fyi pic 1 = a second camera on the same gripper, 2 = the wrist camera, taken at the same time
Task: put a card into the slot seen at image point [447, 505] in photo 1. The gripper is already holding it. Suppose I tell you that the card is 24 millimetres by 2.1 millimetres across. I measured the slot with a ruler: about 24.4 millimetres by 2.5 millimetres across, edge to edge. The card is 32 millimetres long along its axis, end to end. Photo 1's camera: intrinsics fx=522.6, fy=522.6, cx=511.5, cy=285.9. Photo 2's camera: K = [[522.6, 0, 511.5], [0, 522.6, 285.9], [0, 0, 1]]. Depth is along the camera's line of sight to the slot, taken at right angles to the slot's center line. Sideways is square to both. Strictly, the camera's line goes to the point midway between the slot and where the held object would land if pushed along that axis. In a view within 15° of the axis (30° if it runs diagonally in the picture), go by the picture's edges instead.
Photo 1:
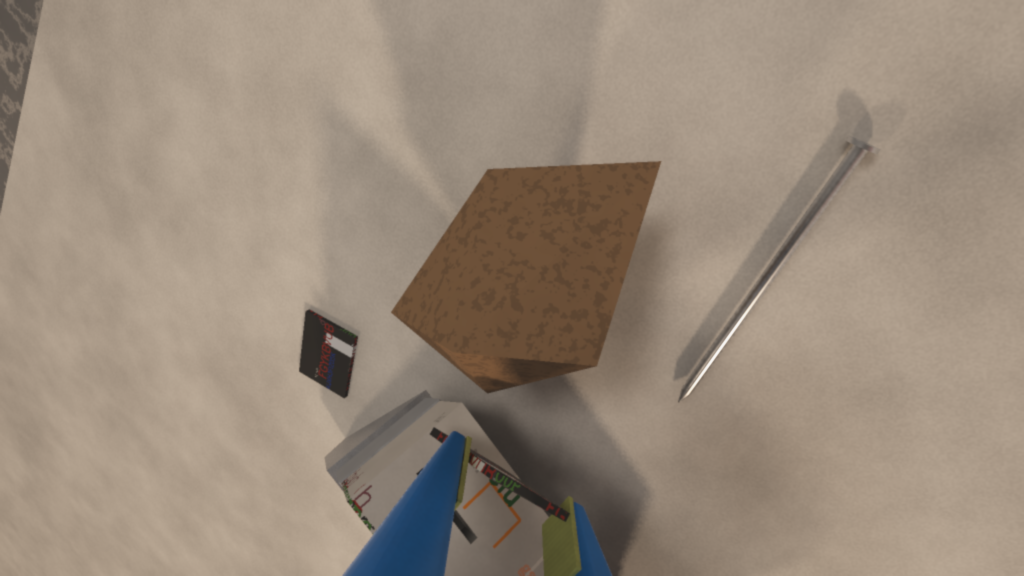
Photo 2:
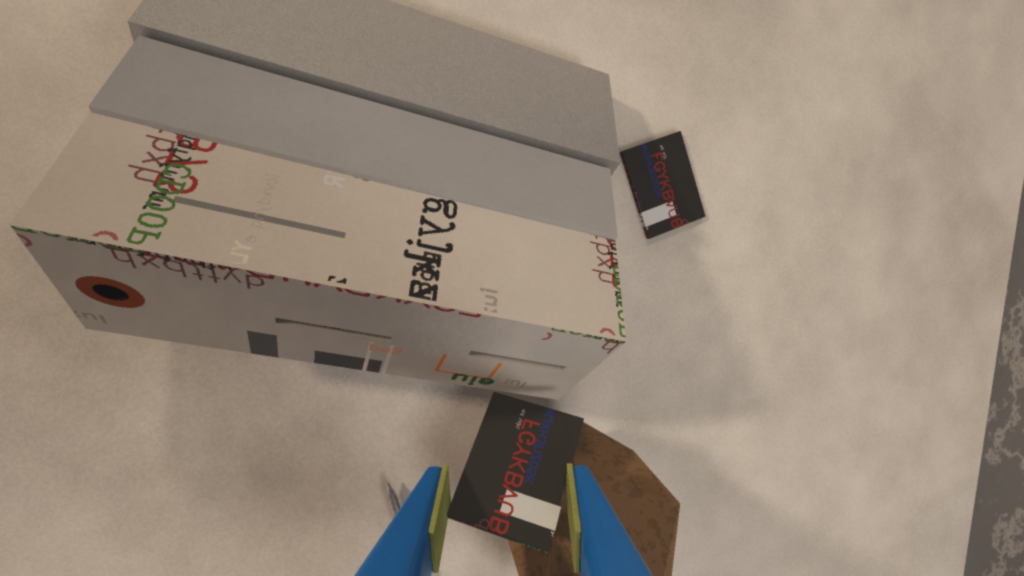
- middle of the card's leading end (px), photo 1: (465, 450)
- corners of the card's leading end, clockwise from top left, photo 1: (433, 426), (498, 465), (494, 472), (429, 434)
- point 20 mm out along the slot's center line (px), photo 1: (467, 523)
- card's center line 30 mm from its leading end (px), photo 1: (528, 494)
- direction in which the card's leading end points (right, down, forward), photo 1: [-0.53, -0.05, 0.85]
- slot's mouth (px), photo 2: (518, 361)
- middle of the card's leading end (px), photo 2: (538, 406)
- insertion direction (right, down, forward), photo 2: [0.02, -0.84, 0.55]
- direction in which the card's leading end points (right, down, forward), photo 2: [0.31, -0.75, 0.58]
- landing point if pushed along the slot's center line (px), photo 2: (537, 384)
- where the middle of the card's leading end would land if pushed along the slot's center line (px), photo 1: (459, 448)

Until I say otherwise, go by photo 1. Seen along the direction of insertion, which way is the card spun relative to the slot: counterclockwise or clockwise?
It's spun counterclockwise.

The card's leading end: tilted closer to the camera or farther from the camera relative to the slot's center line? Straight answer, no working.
closer

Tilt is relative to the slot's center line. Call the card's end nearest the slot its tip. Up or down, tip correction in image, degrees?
Down 4°

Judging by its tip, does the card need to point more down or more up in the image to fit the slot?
down

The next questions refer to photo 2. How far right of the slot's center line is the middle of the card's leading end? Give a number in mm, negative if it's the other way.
4.8

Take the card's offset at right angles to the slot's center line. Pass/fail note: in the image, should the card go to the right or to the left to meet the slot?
To the left
